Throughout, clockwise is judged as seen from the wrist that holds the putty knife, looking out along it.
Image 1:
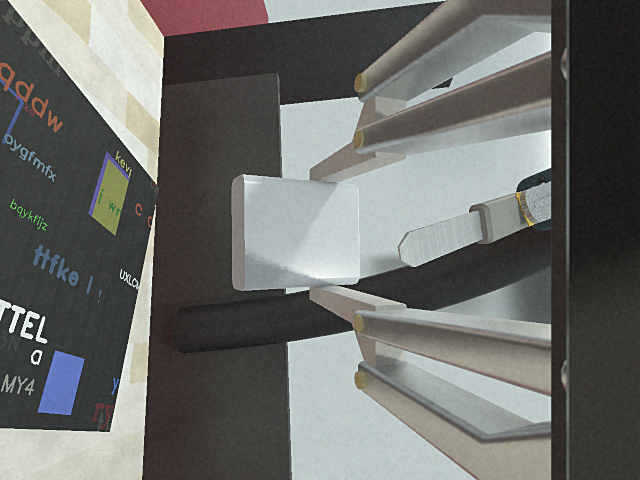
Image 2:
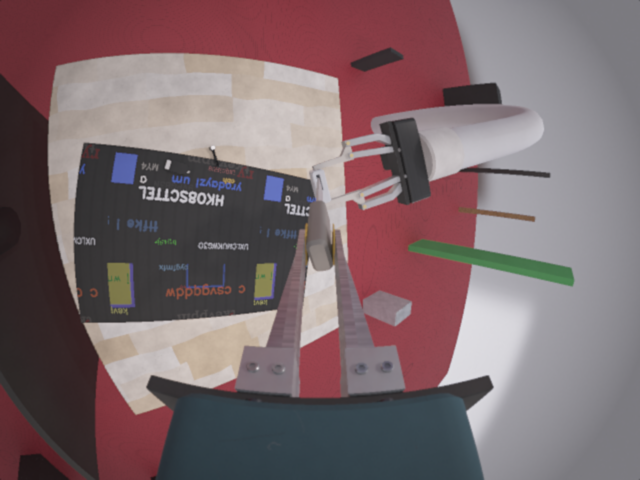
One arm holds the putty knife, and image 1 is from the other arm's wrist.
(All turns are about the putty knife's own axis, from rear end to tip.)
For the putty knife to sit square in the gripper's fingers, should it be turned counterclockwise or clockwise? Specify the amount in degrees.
clockwise, 14°

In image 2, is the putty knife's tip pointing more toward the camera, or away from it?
away
